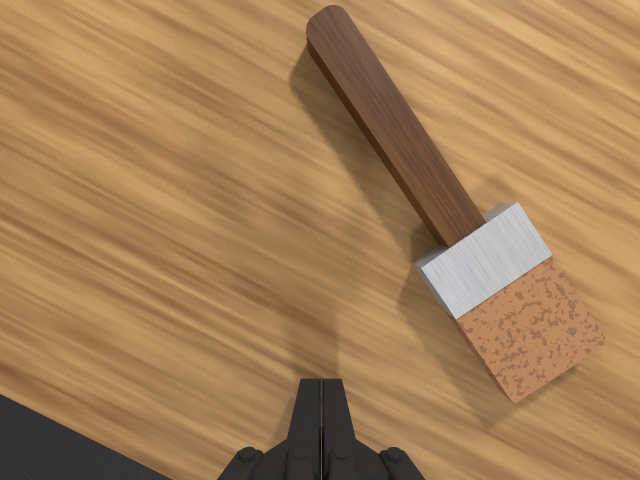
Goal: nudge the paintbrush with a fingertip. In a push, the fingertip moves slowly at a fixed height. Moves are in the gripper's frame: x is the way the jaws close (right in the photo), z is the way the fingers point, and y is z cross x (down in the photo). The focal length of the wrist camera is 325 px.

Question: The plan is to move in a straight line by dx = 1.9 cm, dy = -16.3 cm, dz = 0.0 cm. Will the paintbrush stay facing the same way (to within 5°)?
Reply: No.

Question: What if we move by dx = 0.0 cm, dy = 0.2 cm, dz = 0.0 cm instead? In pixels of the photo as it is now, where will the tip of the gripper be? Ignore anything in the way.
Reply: [321, 409]
